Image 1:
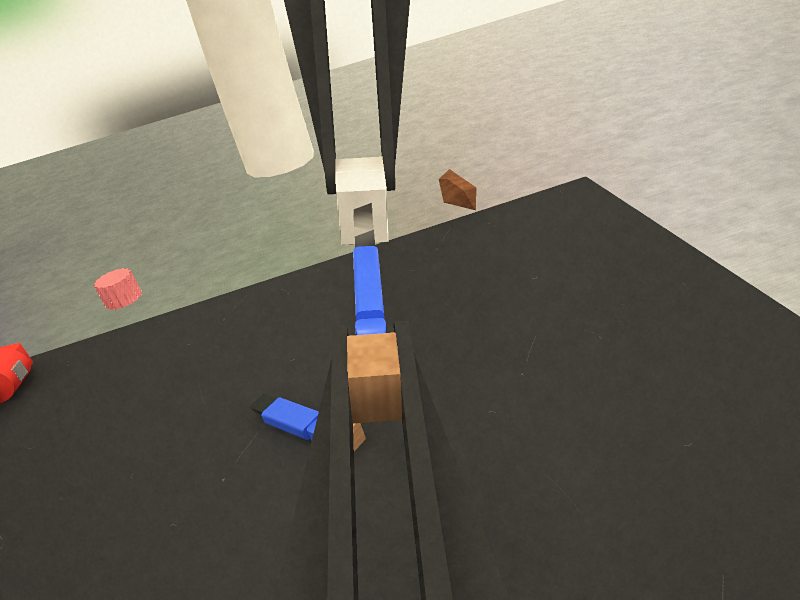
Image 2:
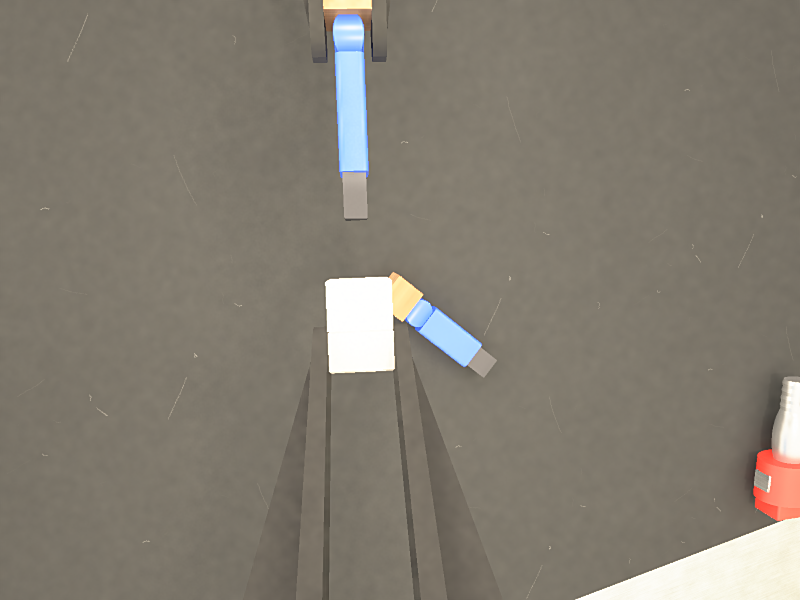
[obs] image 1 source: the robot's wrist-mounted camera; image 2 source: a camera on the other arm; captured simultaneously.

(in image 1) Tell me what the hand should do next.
It's lined up and straight, so guide it straight in.
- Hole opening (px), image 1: [363, 217]
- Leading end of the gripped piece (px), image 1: [364, 243]
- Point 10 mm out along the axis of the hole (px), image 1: [364, 233]
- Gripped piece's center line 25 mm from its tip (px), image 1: [368, 291]
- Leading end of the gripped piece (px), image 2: [356, 219]
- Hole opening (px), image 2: [358, 278]
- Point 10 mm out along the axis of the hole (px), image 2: [357, 242]
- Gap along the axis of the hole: 16 mm
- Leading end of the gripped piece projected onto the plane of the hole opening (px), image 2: [358, 278]
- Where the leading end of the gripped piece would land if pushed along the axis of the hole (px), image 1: [363, 217]
